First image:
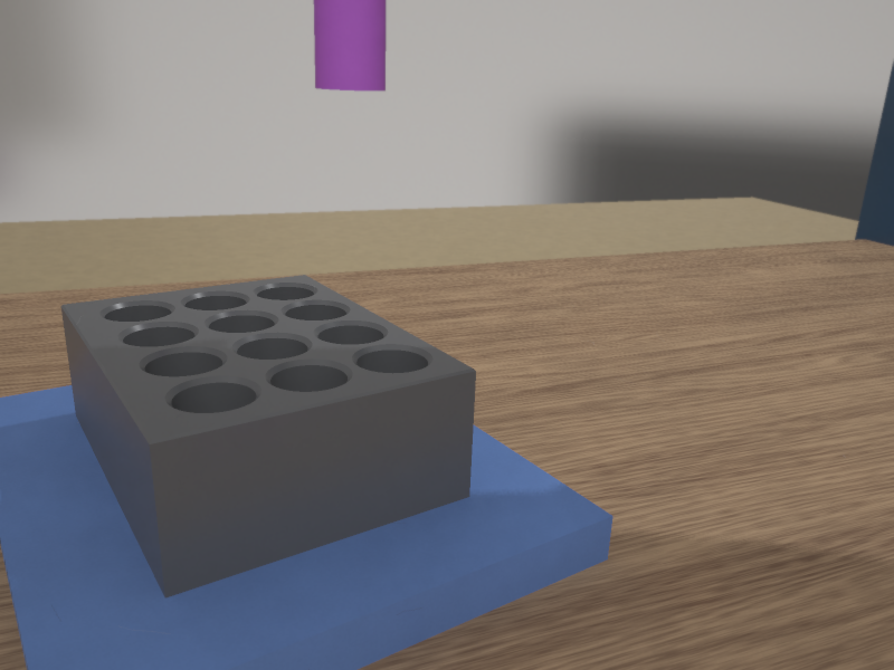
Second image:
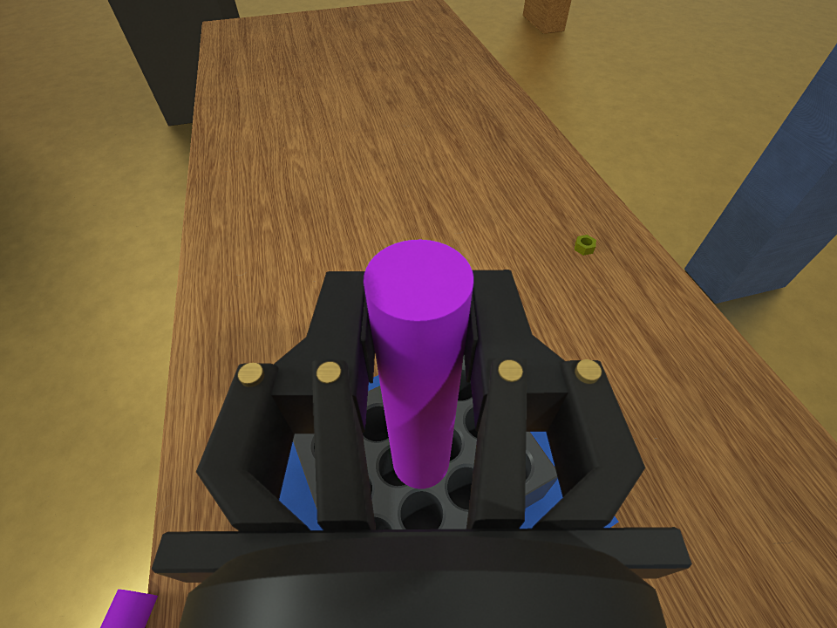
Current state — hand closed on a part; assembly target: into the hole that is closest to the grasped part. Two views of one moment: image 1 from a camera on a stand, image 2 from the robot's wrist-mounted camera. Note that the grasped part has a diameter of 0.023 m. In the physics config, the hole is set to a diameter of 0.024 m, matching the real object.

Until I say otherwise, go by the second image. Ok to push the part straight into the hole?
Yes. It's lined up and straight, so guide it straight in.
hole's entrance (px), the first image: (351, 331)
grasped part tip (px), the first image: (350, 89)
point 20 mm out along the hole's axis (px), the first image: (350, 279)
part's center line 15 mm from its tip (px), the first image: (350, 40)
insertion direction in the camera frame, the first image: [-0.04, 0.94, 0.33]
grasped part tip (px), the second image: (421, 459)
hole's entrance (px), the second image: (421, 512)
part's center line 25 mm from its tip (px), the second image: (420, 435)
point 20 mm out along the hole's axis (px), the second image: (421, 502)
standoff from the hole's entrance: 84.8 mm
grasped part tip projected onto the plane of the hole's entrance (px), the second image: (421, 513)
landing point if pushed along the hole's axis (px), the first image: (351, 332)
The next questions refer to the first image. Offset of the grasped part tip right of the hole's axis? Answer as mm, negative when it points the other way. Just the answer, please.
0.3
